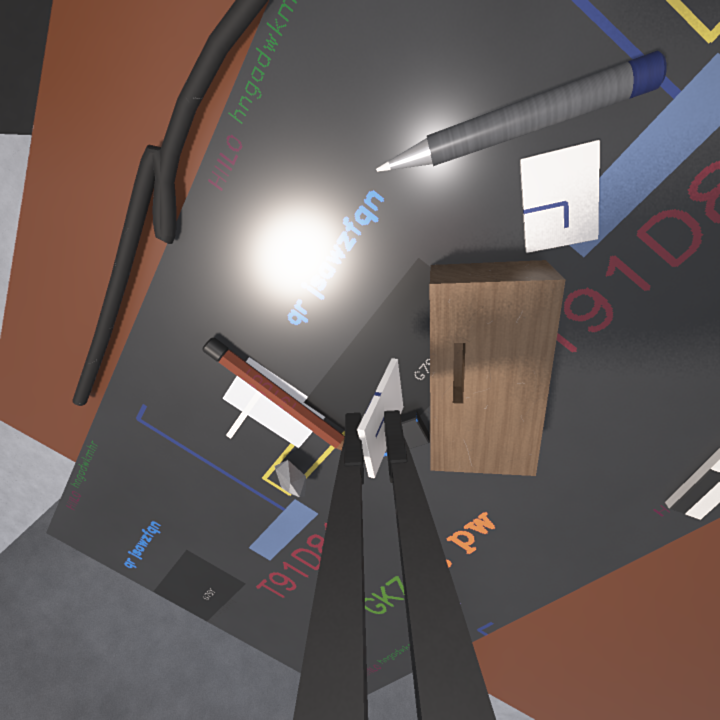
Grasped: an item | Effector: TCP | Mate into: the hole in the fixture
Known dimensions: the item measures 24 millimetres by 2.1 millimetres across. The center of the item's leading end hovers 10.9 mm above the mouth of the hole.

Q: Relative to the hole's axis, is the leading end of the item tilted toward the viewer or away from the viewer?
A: Toward

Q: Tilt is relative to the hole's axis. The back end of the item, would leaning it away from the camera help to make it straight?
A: No

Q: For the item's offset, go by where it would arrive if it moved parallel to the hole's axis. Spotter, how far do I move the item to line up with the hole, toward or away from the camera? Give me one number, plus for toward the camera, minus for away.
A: -1.4 mm

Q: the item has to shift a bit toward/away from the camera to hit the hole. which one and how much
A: away, 1.4 mm

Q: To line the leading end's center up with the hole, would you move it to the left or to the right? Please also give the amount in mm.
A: Right, 21.9 mm

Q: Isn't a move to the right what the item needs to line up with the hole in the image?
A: Yes
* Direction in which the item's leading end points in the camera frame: [0.37, -0.65, 0.67]
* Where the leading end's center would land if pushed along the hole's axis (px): (400, 369)
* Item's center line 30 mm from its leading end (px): (368, 450)
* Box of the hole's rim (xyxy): [452, 342, 465, 403]

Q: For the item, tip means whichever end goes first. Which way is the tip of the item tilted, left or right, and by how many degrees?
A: Right, 13 degrees

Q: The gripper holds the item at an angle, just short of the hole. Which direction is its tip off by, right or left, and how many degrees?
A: Right, 13 degrees
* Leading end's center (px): (398, 383)
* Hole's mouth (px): (458, 374)
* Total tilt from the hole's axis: 20°
